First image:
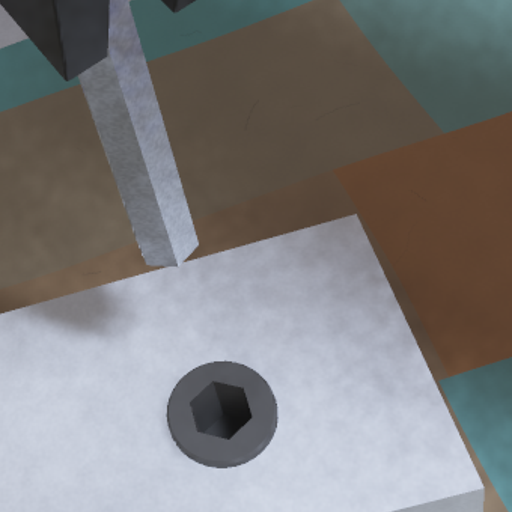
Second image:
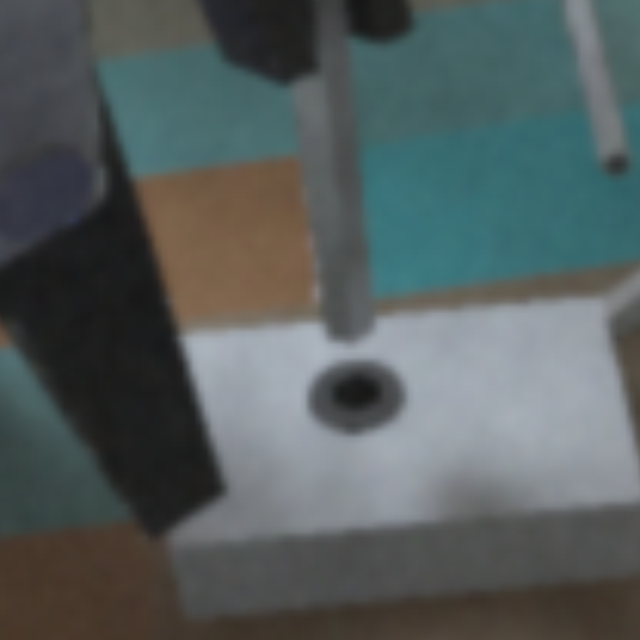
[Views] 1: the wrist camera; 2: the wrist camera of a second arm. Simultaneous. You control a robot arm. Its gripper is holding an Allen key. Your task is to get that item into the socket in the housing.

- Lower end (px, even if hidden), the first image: (168, 245)
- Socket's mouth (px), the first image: (220, 409)
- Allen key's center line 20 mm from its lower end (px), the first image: (139, 155)
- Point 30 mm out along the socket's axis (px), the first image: (186, 305)
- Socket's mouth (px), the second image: (355, 392)
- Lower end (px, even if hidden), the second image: (348, 326)
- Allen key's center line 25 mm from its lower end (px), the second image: (335, 206)
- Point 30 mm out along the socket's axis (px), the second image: (341, 261)
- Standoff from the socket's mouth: 2.72 cm
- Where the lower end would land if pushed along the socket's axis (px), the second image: (361, 444)
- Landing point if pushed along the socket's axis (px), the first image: (199, 341)
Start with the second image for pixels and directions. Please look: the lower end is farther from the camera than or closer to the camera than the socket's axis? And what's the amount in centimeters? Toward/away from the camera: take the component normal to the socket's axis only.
1.27 cm closer
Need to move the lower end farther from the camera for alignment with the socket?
Yes
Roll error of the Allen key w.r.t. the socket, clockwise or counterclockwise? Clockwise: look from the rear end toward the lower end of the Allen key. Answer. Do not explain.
Counterclockwise
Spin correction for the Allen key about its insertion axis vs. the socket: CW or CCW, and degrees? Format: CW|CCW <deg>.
CW 7
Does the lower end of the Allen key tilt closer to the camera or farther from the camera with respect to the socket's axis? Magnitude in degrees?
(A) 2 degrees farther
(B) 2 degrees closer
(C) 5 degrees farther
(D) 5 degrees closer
A
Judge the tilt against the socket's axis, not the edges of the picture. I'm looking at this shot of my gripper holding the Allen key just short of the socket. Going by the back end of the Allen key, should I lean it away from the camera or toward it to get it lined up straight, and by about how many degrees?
Away from the camera, 2°
